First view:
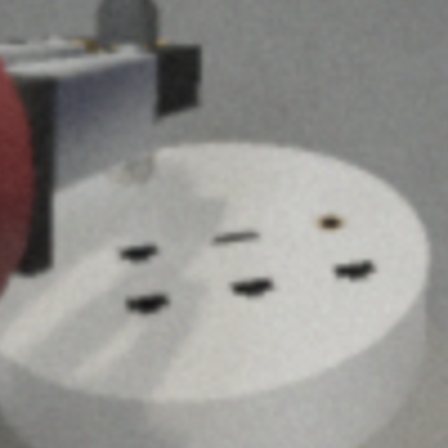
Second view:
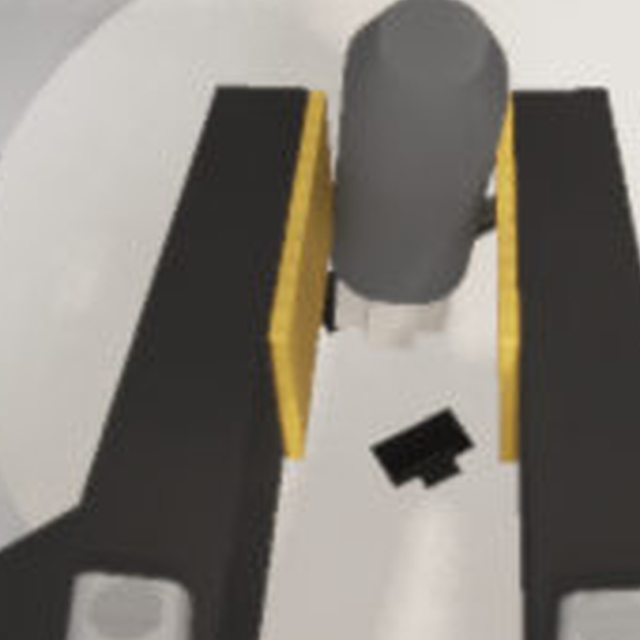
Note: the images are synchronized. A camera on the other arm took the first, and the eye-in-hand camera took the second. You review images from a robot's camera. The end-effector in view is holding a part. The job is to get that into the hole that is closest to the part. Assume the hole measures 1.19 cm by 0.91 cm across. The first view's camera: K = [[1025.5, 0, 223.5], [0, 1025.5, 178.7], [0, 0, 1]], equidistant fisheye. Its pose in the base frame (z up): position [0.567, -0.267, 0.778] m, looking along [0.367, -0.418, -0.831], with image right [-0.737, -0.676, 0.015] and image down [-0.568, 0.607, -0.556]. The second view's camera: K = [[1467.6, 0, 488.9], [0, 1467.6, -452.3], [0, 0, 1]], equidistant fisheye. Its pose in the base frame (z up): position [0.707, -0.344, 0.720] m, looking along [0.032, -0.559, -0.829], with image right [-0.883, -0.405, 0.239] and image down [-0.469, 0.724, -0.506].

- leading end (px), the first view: (129, 175)
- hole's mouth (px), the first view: (147, 302)
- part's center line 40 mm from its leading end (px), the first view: (127, 33)
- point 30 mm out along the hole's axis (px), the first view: (134, 208)
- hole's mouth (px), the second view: (422, 447)
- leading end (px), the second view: (390, 304)
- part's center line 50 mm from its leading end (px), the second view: (431, 49)
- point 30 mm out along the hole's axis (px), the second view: (411, 356)
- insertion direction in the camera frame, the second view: [0.00, 0.83, 0.56]
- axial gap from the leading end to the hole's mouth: 38.0 mm
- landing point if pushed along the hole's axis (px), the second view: (407, 427)
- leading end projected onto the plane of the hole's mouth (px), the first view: (145, 295)

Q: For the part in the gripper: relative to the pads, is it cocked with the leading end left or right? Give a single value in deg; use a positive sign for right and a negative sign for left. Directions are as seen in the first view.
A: -7

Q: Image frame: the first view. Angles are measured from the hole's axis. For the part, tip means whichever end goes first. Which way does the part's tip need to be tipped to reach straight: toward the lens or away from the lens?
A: Toward the lens, by 5°.

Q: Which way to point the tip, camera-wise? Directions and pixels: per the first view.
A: Toward the camera.

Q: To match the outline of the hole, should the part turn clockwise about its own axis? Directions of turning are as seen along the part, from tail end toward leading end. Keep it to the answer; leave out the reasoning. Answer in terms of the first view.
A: no

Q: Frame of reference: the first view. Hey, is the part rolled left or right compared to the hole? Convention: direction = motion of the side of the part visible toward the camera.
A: left

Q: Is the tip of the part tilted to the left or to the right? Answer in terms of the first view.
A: The tip is tilted to the left.

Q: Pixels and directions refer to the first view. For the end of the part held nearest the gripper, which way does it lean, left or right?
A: right

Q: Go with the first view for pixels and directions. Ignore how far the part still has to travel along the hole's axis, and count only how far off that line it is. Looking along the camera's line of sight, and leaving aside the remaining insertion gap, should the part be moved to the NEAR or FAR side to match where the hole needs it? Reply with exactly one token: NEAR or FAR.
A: NEAR

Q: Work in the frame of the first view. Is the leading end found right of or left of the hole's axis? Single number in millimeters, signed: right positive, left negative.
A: -0.4

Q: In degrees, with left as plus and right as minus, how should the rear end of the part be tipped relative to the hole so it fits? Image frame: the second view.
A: +7°

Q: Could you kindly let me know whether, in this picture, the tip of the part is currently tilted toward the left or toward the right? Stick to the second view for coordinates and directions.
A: The tip is tilted toward the left.
